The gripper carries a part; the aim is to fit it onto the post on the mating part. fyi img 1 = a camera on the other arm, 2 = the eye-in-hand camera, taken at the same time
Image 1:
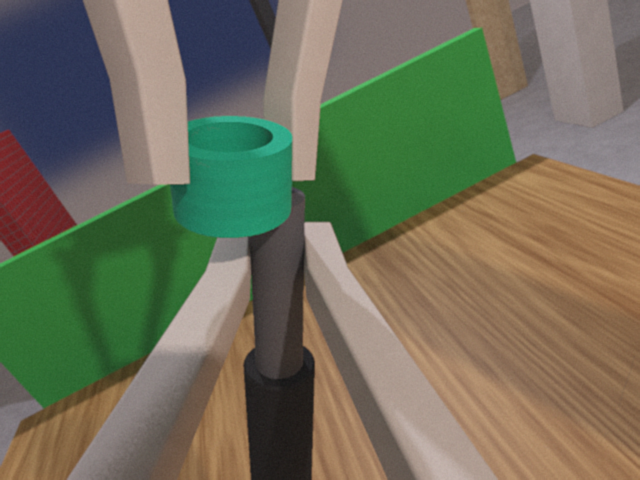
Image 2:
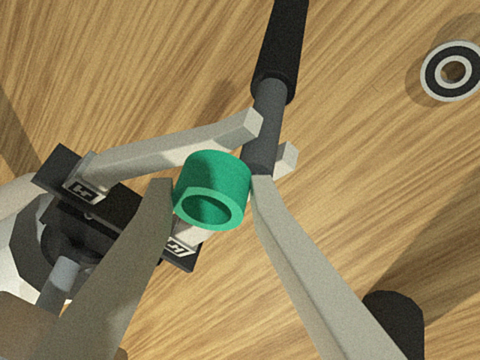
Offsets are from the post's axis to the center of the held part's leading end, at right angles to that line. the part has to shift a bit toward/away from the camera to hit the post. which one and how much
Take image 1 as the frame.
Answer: away, 7.6 mm
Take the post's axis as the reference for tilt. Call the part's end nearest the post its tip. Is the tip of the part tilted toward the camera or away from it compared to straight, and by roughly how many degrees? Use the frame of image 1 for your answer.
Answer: Away from the camera, 3°
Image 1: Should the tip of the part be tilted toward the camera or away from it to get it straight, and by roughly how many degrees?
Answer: Toward the camera, 3°
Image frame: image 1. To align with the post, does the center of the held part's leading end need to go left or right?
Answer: right
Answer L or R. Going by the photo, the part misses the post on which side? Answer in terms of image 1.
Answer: L
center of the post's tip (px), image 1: (276, 196)
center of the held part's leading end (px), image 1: (233, 208)
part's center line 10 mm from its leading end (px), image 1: (231, 161)
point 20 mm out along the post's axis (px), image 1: (274, 101)
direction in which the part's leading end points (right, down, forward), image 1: [-0.05, 0.85, 0.52]
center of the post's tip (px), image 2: (253, 175)
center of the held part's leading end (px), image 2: (218, 173)
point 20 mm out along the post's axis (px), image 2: (242, 226)
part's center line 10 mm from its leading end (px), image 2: (210, 197)
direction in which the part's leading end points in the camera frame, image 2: [0.20, -0.77, 0.61]
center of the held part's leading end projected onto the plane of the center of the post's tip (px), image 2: (218, 170)
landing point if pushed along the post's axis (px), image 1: (233, 213)
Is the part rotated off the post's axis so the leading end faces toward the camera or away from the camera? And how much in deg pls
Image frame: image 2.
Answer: toward, 3°
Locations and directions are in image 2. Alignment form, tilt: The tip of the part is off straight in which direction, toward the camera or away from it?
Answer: The tip is off straight by 3° toward the camera.
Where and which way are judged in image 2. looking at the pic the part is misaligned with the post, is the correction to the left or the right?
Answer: to the right
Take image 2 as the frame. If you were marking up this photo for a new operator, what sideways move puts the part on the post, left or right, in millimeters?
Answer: Right, 11.4 mm
